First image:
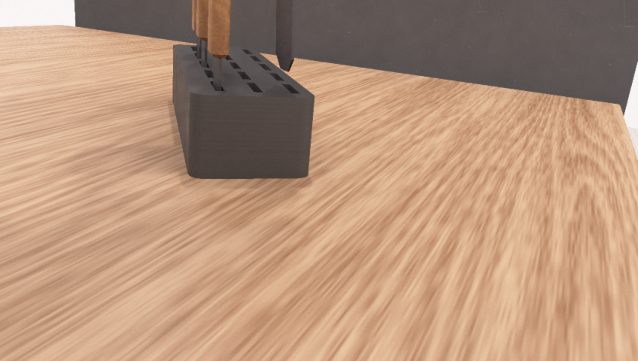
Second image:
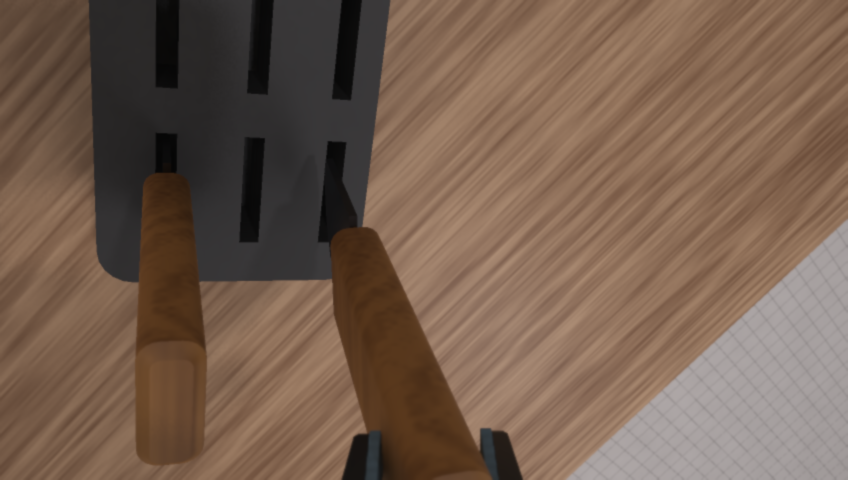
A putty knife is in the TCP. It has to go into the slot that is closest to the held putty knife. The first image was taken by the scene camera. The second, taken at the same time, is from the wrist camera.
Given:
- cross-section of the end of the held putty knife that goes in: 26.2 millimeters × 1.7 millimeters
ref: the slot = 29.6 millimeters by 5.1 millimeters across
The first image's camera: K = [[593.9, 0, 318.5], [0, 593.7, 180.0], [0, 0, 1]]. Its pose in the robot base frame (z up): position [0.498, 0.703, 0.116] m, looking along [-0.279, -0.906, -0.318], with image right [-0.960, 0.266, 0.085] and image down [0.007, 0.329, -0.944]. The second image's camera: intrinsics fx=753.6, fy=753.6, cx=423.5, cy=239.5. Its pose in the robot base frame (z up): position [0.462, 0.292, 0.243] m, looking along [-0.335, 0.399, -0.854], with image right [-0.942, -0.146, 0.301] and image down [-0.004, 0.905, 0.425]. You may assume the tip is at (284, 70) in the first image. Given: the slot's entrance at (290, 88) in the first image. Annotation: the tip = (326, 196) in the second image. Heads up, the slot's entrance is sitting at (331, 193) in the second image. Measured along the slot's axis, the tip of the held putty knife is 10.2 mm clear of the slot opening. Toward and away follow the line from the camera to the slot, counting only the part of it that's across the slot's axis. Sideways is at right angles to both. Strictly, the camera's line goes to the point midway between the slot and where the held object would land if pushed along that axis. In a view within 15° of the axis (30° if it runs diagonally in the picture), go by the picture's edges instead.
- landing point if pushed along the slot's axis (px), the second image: (319, 182)
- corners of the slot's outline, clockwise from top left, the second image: (327, 141), (346, 141), (335, 242), (317, 242)
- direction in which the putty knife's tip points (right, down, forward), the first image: [-0.03, 0.94, 0.34]

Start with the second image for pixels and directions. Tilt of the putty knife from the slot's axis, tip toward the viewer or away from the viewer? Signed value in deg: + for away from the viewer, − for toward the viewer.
1

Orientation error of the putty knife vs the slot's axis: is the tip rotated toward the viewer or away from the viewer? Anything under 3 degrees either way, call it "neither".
neither
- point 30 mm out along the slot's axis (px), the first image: (294, 36)
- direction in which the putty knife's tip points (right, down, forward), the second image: [-0.25, -0.43, 0.87]

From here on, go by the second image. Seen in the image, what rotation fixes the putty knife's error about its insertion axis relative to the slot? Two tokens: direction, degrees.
clockwise 8

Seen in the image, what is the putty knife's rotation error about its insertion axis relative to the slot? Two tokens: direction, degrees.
anticlockwise 8
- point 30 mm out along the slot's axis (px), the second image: (356, 240)
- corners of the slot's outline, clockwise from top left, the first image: (281, 83), (289, 84), (300, 93), (291, 93)

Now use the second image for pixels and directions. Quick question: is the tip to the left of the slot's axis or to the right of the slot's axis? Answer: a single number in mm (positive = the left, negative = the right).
1.5

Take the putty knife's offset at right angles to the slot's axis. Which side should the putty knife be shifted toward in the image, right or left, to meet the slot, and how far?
Right, 1.5 mm
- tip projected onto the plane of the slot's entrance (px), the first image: (283, 87)
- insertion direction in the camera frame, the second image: [-0.30, -0.42, 0.85]

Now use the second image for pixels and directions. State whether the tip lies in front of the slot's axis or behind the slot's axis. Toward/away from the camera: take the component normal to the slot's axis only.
in front

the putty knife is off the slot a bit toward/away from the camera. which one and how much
toward, 4.6 mm
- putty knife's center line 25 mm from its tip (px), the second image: (342, 237)
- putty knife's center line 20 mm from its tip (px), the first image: (285, 35)

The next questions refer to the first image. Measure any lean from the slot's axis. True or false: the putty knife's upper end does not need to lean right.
false
